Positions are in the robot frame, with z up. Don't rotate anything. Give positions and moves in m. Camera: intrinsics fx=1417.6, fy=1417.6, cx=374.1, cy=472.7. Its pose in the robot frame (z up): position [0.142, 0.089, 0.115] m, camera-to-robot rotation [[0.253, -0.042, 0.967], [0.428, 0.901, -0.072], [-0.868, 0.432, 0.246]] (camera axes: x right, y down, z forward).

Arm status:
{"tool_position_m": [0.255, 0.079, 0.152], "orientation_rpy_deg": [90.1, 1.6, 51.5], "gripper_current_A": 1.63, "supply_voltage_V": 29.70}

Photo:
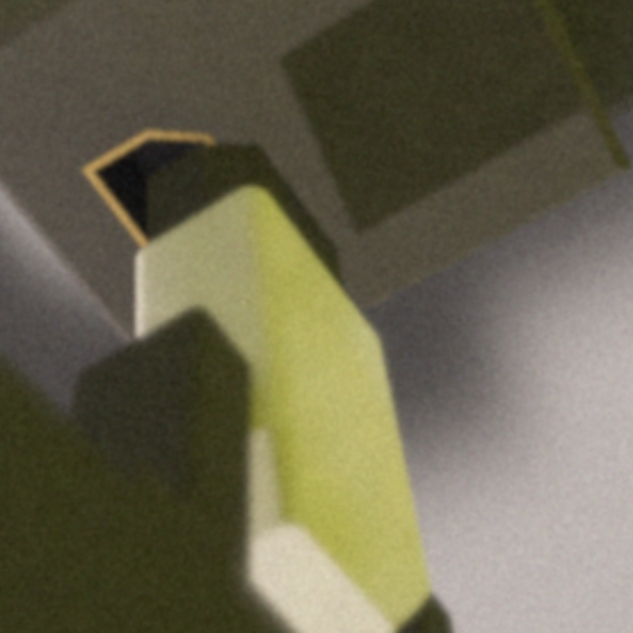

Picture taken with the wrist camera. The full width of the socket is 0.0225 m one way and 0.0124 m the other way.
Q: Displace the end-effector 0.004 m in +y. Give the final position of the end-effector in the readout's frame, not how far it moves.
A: [0.255, 0.083, 0.152]

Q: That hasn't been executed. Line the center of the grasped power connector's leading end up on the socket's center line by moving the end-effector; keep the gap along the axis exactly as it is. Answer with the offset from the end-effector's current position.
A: [0.000, 0.000, 0.007]
